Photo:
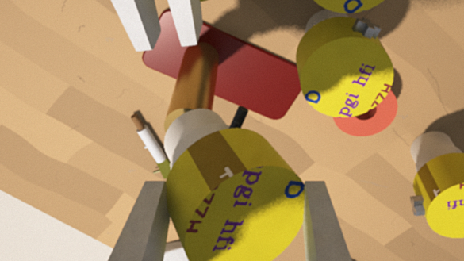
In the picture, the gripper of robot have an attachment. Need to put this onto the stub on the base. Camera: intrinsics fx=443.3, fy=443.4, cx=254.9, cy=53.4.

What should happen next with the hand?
Tilt the attachment's tail end 24° left and 10° away from the camera, pivoting on its leading end. Move the attachment 0.39 cm left and 0.48 cm away from the camera. Then guide it straight on.
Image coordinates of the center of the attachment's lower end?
(195, 137)
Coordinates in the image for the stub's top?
(186, 127)
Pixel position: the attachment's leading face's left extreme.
(164, 138)
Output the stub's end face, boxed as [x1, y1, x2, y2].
[163, 108, 209, 145]
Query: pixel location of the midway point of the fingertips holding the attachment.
(235, 197)
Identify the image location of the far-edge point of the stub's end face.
(183, 144)
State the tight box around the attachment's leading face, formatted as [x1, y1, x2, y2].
[163, 108, 225, 164]
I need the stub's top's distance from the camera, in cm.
18.2 cm
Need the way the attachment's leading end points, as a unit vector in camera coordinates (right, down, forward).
[-0.43, -0.36, 0.83]
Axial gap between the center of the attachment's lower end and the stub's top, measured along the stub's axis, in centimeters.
1.12 cm
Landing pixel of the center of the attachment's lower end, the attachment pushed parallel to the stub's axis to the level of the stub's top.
(198, 119)
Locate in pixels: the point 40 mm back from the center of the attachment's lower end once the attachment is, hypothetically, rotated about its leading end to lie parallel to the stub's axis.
(180, 222)
